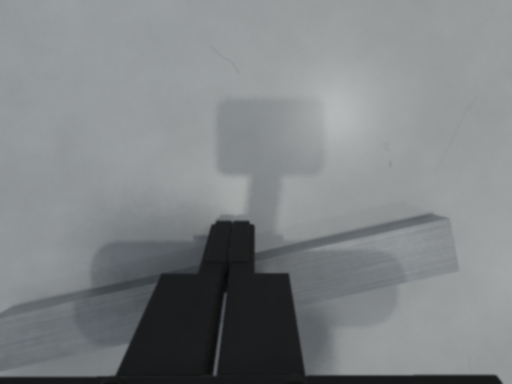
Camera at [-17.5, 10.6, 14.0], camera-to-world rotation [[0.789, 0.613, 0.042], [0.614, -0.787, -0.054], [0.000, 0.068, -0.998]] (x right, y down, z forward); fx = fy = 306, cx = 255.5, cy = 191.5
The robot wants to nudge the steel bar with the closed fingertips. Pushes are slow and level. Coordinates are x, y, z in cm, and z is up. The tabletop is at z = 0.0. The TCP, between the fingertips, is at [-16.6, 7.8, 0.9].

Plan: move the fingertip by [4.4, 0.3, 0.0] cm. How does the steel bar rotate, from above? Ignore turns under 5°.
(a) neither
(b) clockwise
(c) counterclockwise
b

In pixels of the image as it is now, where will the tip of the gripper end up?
[316, 291]

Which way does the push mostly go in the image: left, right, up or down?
right

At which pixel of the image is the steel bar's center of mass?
[222, 289]
